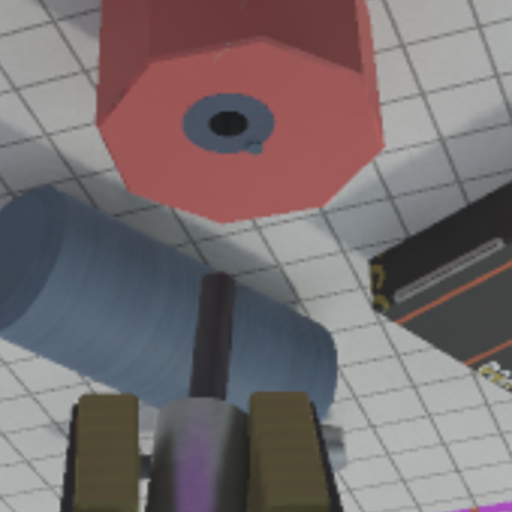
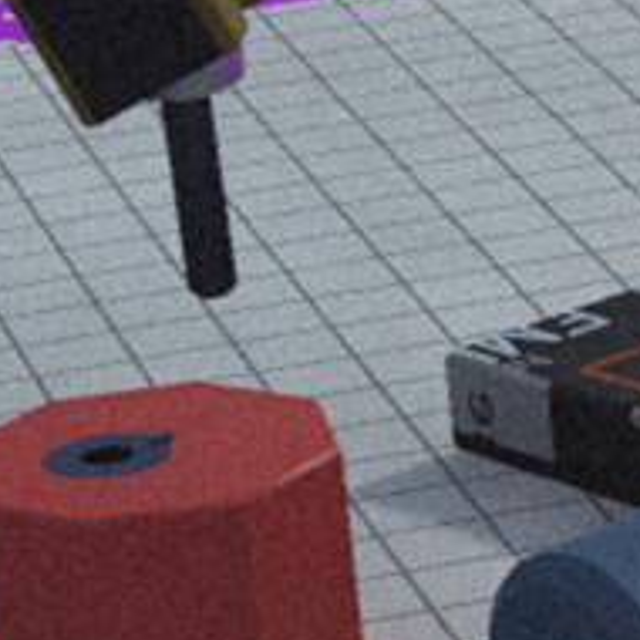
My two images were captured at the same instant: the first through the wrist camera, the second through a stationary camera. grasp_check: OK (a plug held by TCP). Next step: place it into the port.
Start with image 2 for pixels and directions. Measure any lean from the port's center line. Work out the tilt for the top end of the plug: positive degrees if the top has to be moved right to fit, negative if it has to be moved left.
+2°
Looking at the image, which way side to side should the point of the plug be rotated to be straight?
Left
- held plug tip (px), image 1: [219, 278]
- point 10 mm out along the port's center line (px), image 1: [230, 195]
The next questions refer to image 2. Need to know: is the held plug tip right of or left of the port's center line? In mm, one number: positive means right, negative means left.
10.0
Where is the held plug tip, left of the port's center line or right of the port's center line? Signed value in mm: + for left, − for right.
-10.0
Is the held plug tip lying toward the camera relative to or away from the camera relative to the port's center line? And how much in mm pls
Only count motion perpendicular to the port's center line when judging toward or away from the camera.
toward, 3.0 mm
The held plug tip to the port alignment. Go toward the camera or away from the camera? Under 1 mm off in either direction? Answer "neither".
away
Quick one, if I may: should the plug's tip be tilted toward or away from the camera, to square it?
Toward
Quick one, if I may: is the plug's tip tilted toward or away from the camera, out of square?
Away
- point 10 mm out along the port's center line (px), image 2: [91, 336]
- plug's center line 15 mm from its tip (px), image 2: [187, 113]
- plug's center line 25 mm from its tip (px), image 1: [198, 485]
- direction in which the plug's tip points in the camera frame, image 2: [0.09, 0.86, 0.51]
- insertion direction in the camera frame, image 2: [0.07, 0.90, 0.42]
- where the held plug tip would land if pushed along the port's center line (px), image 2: [233, 453]
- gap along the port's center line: 13.5 mm
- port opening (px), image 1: [228, 123]
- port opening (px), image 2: [107, 455]
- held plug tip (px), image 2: [214, 291]
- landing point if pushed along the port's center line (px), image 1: [217, 181]
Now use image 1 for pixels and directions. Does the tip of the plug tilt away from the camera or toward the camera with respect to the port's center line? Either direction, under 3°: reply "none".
none
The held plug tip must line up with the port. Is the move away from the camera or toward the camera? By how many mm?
toward, 10.3 mm
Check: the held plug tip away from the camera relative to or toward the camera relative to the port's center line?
away
